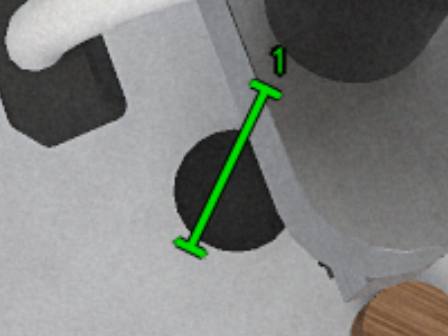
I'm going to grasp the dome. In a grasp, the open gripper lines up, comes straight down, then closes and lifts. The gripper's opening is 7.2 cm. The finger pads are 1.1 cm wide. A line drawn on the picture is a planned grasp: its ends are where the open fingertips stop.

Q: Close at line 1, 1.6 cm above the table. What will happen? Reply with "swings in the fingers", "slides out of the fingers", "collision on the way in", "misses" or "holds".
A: slides out of the fingers
